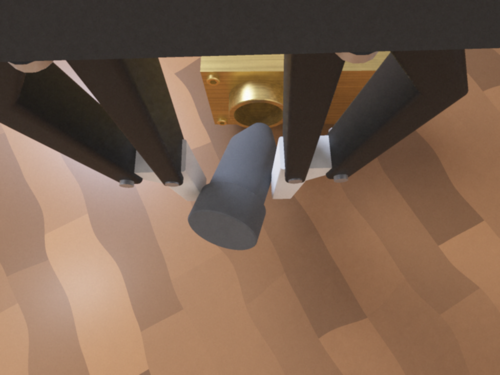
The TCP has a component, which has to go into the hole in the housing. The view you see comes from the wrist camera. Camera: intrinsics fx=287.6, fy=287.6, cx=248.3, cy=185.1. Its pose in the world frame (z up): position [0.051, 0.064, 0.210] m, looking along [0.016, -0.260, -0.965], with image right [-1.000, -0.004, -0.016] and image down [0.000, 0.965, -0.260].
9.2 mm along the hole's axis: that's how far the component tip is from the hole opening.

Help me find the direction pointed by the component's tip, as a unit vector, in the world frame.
[-0.28, -0.89, -0.37]
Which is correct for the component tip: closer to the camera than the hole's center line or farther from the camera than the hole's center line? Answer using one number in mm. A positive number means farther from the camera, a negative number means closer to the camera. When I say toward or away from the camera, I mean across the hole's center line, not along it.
0
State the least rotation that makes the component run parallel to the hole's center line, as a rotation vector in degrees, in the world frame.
[-22, 0, 16]
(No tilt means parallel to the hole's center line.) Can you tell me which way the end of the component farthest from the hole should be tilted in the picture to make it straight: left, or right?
Right
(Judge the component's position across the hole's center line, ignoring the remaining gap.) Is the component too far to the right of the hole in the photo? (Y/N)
Y
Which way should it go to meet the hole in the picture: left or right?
Left
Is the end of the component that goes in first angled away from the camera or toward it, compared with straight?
away
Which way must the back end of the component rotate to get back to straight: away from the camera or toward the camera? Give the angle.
Away from the camera, 23°
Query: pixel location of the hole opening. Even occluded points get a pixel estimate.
[258, 115]
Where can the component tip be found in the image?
[261, 131]
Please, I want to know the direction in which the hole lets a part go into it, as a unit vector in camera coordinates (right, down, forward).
[0.00, -0.97, 0.26]
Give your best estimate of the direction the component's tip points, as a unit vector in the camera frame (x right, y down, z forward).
[0.28, -0.76, 0.58]
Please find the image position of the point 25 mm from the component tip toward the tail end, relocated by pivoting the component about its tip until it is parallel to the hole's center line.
[261, 176]
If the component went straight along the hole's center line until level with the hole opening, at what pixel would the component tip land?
[261, 116]
